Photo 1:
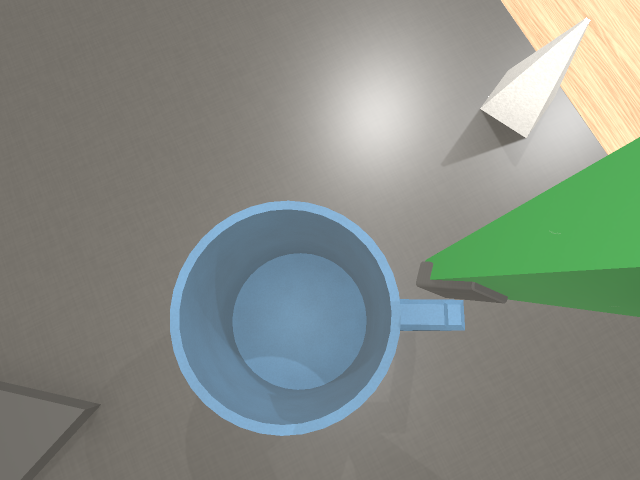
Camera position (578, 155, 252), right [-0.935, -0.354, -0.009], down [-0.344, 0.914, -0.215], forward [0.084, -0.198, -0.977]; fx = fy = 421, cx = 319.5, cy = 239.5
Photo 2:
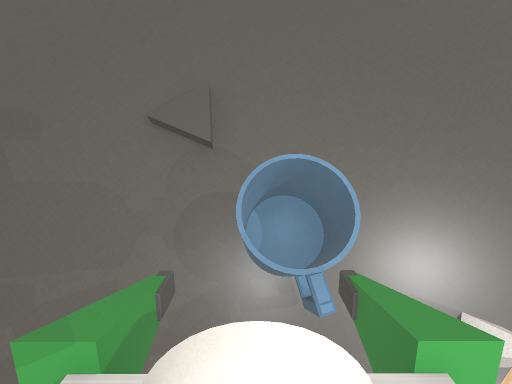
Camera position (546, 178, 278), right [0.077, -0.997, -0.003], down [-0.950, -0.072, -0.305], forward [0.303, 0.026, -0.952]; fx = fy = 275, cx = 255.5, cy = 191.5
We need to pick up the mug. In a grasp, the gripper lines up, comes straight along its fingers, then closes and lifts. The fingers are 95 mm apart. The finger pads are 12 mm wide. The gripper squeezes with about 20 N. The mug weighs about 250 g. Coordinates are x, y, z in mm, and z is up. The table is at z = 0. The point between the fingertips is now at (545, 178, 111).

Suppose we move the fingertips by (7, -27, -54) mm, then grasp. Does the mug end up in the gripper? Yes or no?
Yes

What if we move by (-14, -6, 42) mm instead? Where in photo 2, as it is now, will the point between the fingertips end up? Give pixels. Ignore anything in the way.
(269, 318)

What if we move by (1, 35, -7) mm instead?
(199, 275)

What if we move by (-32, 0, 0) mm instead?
(252, 343)

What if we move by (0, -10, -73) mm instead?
(268, 282)

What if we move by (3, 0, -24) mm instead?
(257, 276)

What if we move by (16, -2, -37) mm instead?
(261, 258)

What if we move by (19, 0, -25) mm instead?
(258, 252)

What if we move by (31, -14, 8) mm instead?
(284, 227)
